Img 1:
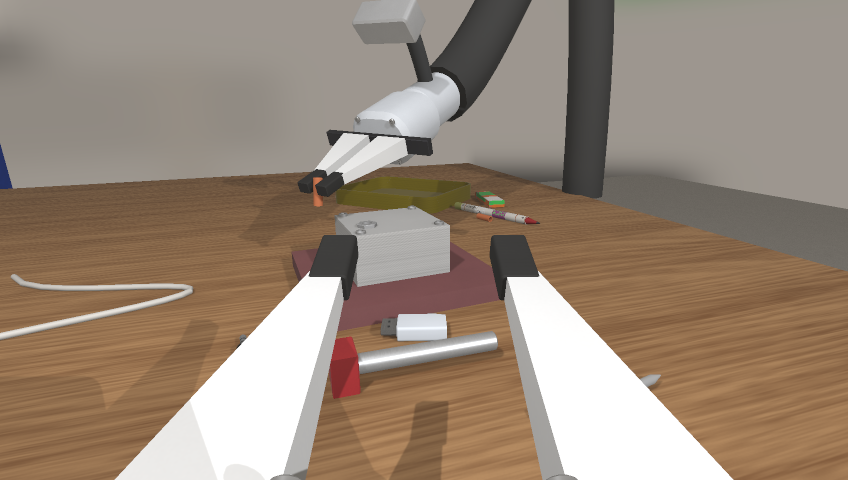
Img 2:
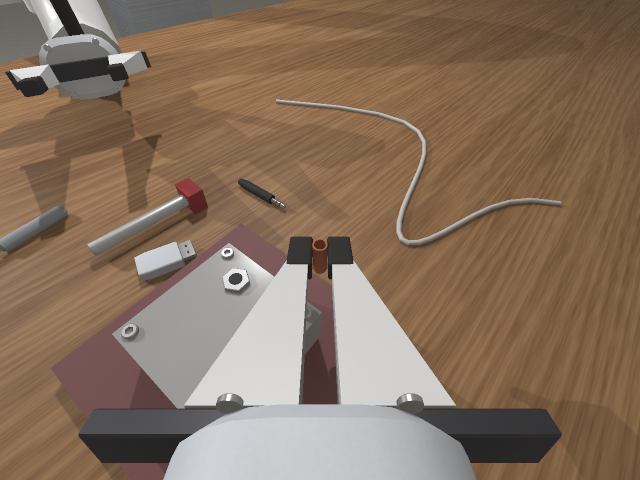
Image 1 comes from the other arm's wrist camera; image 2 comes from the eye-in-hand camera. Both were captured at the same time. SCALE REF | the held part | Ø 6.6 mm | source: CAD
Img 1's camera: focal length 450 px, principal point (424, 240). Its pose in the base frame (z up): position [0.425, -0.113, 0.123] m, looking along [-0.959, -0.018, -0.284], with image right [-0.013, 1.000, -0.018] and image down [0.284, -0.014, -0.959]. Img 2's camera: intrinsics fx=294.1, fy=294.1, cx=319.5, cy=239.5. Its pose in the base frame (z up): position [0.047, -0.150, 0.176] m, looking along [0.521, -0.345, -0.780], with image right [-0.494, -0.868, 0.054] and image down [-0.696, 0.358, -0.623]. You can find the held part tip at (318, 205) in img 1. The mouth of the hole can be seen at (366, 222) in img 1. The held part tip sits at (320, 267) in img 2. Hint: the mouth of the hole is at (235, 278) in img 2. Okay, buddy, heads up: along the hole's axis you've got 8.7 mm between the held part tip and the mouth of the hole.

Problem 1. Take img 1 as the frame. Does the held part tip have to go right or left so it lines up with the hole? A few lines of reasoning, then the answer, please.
Lower end at (318, 205), hole at (366, 222)
Gap along the axis ≈ 8.7 mm
Pushed straight in, it lands at (319, 217)
Its miss has a component of 47.2 px left
Scale that way ≈ 1.46 px/mm
Offset = 47.2 / 1.46 = 32.3 mm
=> Right
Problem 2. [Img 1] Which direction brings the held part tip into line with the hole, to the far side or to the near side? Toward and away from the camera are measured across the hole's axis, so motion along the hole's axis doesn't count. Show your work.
Img 1: lower end at (318, 205), hole at (366, 222)
Img 2: lower end at (320, 267), hole at (235, 278)
Let g be the gap along the axis, d the offset away from img 1's camera, and s the offset to the right in img 1
s ≈ -32.4 mm
In img 1 it looks 14.2 mm out along the axis: 0.97 g + 0.24 d + 0.01 s = 14.2
In img 2 it looks -8.0 mm out along the axis: 0.55 g - 0.8 d - 0.24 s = -8.0
Solving: g = 8.6 mm, d = 25.7 mm
=> Near side
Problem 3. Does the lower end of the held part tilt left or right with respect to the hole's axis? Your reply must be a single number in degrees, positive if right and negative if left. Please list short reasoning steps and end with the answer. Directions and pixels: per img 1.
Lower end at (318, 205)
10 mm back along its center line: (318, 191)
If it were straight, that would be at (317, 191)
The difference has a component of 1.0 px right
At about 1.45 px/mm, that's 1.0 / 1.45 = 0.7 mm
Its tail end leans asin(0.7 / 10) = 4° that way, so its lower end points left
=> -4
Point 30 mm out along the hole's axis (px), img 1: (364, 178)
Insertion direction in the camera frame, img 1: [0.02, 0.96, 0.28]
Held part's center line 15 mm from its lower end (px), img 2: (320, 250)
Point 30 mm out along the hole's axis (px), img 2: (223, 241)
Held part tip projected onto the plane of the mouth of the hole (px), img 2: (319, 277)
